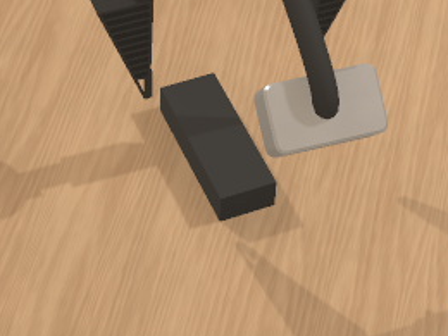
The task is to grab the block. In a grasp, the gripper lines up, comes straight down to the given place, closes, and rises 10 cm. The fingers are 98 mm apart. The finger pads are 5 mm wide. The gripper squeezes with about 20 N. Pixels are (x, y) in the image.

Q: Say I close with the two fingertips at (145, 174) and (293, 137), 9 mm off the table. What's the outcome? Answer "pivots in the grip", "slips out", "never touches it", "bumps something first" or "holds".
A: holds
